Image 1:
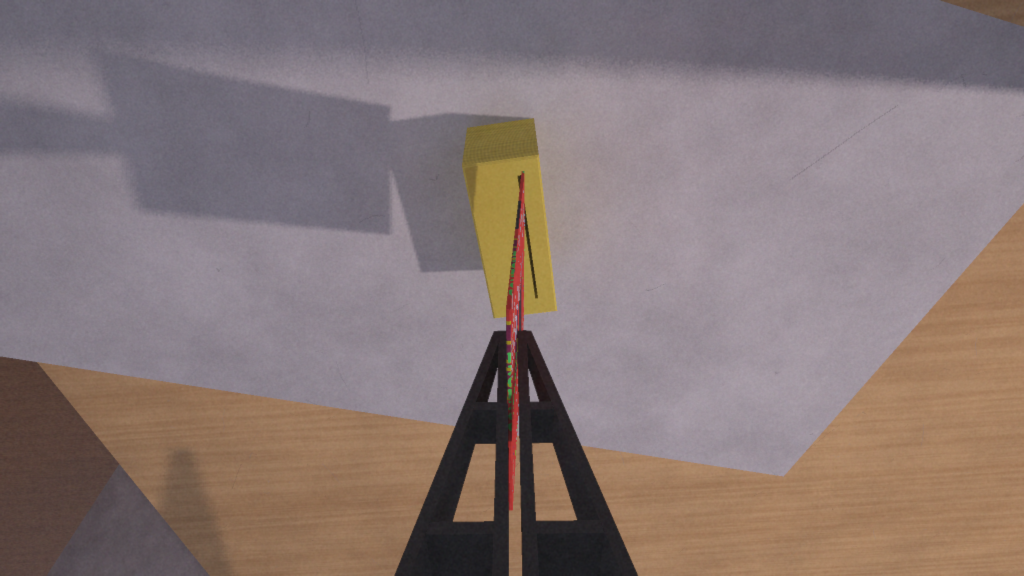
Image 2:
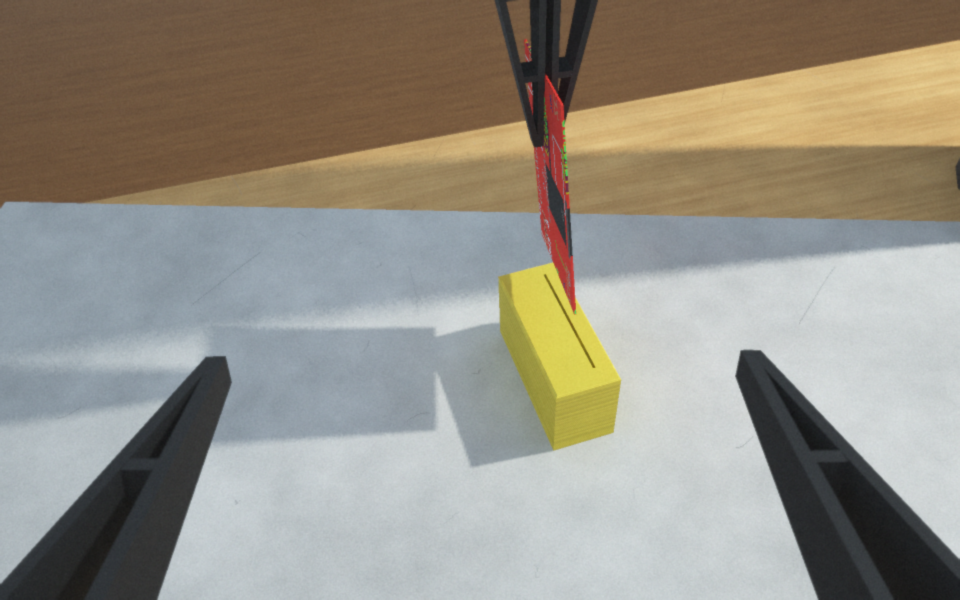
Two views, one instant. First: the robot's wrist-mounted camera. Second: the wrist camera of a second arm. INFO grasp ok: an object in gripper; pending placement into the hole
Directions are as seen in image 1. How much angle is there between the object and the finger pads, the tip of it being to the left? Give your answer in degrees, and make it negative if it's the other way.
-3

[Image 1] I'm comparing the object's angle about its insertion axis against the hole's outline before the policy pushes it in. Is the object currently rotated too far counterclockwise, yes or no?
No.

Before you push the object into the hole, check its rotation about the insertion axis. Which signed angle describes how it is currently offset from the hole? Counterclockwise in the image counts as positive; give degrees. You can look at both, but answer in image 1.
-7°

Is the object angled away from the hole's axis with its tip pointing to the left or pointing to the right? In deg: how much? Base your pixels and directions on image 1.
right, 3°

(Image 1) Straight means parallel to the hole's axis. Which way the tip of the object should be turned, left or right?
It should be turned to the left.

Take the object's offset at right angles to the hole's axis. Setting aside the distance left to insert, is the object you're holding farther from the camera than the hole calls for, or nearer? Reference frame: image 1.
Nearer

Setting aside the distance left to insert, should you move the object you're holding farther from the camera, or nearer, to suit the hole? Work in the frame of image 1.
Farther

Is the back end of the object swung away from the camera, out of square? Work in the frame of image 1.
No

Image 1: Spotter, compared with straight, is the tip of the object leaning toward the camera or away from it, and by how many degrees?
Away from the camera, 8°
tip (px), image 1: (522, 248)
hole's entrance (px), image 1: (528, 241)
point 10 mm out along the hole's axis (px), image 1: (529, 256)
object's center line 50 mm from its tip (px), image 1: (516, 327)
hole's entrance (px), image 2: (568, 318)
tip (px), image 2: (557, 272)
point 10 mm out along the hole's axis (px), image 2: (569, 301)
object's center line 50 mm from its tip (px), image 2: (549, 163)
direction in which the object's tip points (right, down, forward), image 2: [0.12, 0.76, 0.64]
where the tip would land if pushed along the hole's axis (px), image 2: (556, 304)
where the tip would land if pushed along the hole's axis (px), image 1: (521, 221)
